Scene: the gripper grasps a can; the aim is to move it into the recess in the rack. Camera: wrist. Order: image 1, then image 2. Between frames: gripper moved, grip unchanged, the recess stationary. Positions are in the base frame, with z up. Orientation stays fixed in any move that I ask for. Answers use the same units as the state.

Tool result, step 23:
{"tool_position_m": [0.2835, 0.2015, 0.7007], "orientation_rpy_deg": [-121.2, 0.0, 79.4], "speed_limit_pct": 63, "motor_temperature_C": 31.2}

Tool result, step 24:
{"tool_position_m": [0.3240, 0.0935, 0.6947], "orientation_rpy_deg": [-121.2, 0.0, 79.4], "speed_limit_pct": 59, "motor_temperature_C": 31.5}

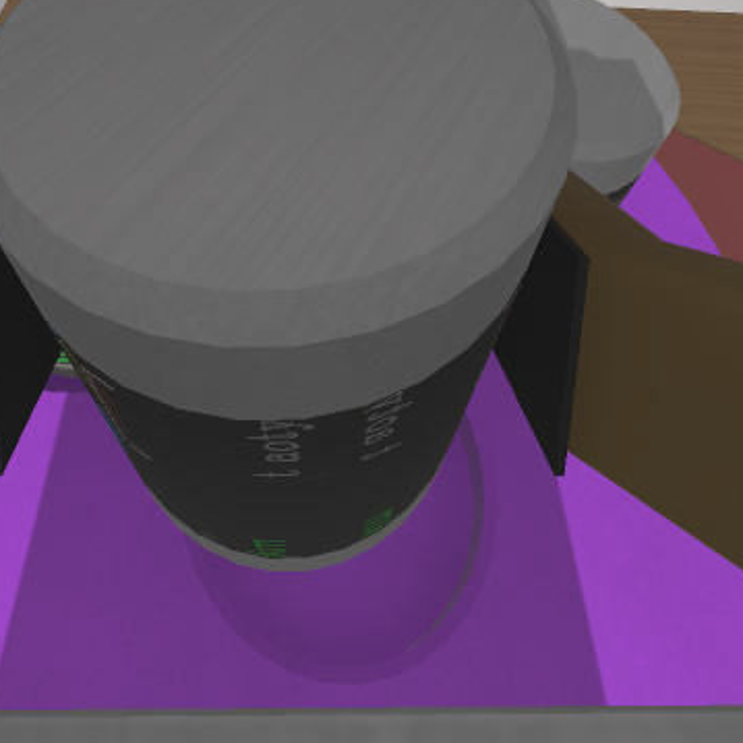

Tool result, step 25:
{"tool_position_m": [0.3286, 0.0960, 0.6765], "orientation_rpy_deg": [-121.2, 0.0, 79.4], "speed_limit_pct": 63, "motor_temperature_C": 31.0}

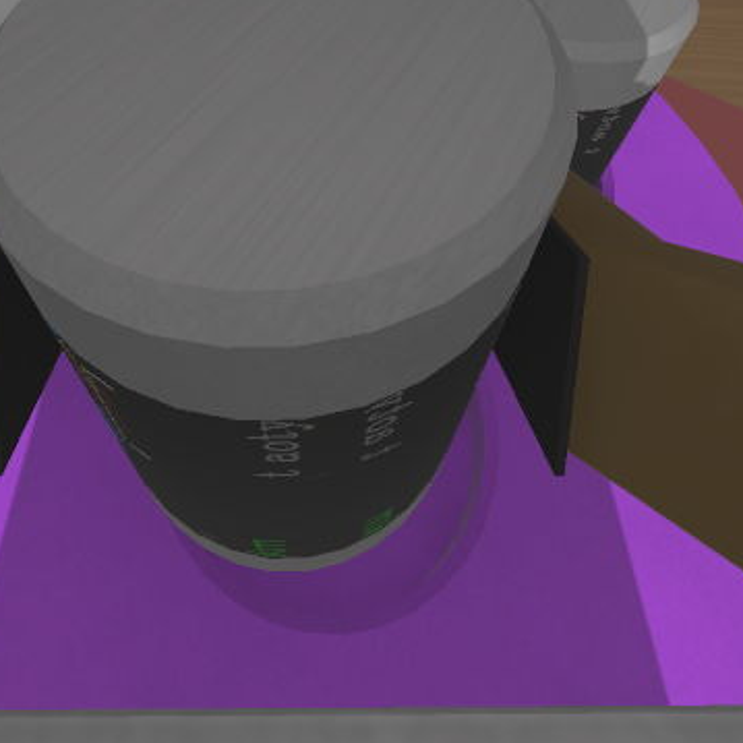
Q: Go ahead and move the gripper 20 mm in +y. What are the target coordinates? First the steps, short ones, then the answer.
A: Now at [0.3286, 0.0960, 0.6765]
Move by [0.0000, 0.0200, 0.0000]
x: 0.3286 + 0.0000 = 0.3286
y: 0.0960 + 0.0200 = 0.1160
z: 0.6765 + 0.0000 = 0.6765
So: [0.3286, 0.1160, 0.6765]
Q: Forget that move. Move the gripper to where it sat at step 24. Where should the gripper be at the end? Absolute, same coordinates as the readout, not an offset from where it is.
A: [0.3240, 0.0935, 0.6947]
